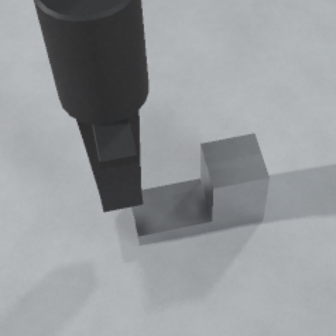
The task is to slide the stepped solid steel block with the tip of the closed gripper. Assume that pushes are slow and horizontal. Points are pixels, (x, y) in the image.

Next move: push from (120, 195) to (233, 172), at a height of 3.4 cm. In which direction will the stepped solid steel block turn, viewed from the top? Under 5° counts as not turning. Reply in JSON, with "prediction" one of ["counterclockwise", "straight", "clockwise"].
{"prediction": "straight"}
